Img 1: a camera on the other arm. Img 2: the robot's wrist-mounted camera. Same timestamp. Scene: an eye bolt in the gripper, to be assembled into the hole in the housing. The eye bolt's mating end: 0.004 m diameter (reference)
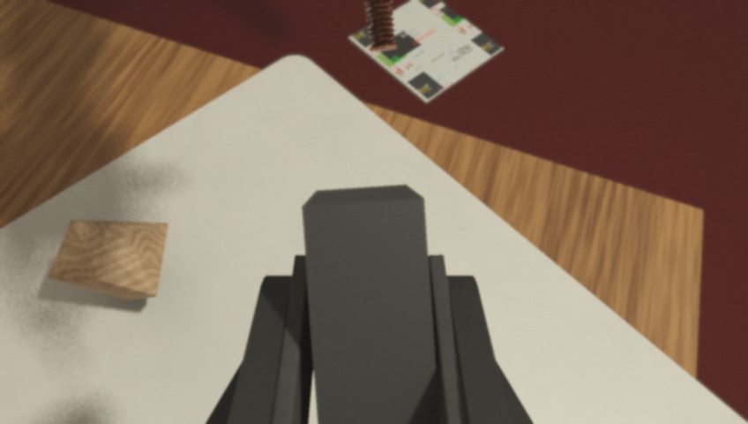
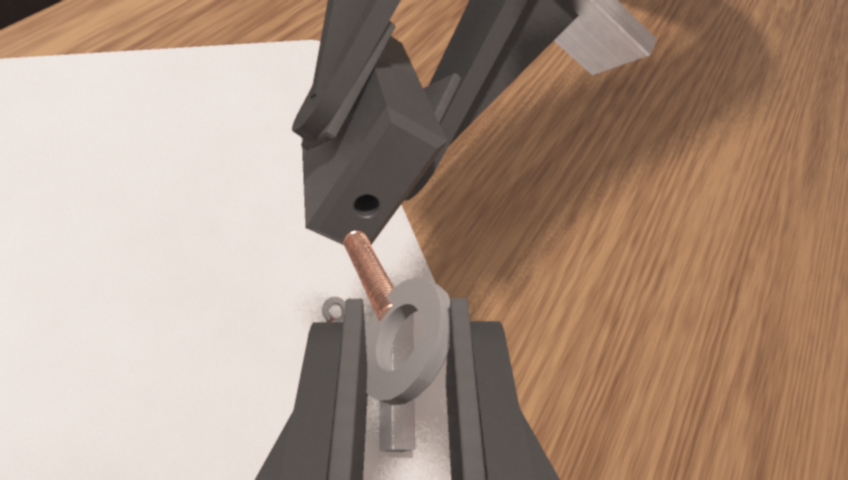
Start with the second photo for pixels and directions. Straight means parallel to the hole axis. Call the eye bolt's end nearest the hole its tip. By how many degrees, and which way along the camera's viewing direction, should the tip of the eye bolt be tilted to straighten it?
5° toward the camera

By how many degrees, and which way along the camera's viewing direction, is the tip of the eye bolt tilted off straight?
5° away from the camera

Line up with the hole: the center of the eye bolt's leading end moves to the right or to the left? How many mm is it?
3.0 mm right

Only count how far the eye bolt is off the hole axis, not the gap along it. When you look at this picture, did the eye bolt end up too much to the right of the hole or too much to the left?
left

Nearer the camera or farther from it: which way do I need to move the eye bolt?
Farther from it.

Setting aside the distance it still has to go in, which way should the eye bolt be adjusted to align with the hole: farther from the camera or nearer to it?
Farther

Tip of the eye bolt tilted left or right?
Left

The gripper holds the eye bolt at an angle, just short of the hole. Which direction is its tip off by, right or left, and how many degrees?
Left, 9 degrees
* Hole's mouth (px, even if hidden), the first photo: (350, 189)
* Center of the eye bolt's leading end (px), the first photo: (383, 49)
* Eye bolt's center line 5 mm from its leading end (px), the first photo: (379, 11)
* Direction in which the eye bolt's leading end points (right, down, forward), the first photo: [0.12, 0.97, 0.20]
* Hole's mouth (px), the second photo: (366, 206)
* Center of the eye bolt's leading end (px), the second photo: (355, 241)
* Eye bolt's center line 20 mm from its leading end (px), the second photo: (389, 309)
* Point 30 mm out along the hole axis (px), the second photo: (386, 307)
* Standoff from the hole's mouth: 18.8 mm
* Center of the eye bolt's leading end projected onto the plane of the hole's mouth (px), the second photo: (346, 184)
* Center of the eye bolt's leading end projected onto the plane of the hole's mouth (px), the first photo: (393, 186)
